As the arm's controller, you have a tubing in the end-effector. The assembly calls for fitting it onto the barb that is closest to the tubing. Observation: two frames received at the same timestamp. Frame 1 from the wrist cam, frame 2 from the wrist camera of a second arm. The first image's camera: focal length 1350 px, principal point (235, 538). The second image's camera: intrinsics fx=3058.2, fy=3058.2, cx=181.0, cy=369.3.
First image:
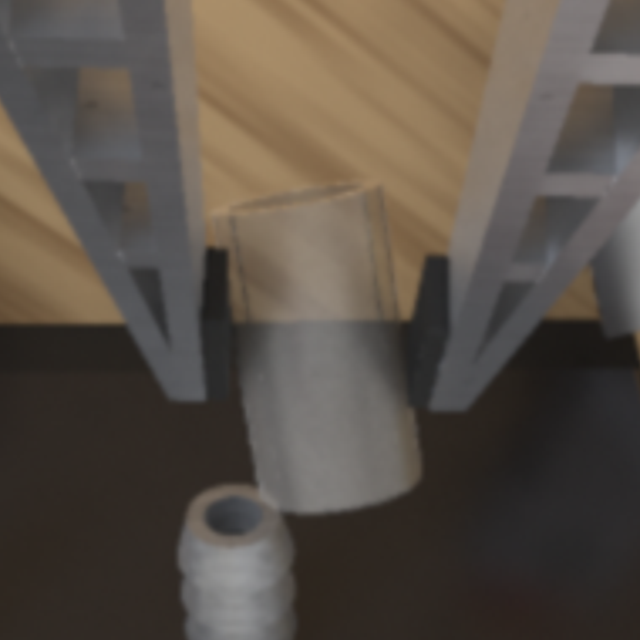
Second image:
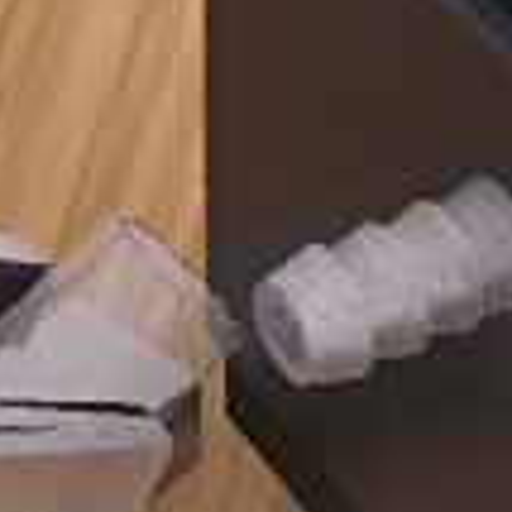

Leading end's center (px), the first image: (341, 486)
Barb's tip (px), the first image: (233, 515)
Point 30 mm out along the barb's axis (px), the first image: (214, 259)
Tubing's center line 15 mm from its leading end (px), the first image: (317, 336)
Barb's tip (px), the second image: (283, 333)
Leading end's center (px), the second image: (178, 274)
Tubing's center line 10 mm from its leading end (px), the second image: (96, 355)
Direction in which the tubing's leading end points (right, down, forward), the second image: [0.70, -0.70, 0.12]
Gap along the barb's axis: 4 mm
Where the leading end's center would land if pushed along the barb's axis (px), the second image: (217, 258)
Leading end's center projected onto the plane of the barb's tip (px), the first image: (341, 515)

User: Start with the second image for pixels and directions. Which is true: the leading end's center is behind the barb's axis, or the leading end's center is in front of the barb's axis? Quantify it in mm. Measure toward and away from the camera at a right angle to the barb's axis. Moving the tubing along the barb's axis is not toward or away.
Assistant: Behind, 7 mm

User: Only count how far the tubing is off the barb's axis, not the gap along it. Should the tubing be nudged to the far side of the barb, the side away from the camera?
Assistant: No

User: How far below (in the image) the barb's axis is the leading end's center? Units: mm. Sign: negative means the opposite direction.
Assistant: -8

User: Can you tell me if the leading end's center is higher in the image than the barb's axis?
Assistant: Yes

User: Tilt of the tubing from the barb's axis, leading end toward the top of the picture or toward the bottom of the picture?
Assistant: Up

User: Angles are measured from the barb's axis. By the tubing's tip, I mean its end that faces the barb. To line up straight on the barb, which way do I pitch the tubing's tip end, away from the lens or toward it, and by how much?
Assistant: Away from the lens, 13°

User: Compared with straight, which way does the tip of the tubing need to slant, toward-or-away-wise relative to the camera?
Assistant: Away from the camera
